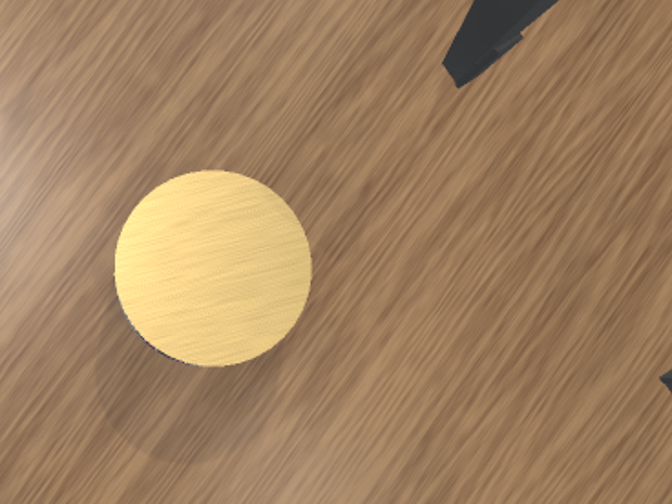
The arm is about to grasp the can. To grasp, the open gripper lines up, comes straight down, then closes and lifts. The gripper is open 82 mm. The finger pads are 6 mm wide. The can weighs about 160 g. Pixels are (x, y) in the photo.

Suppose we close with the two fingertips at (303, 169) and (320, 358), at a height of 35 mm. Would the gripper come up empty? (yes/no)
yes
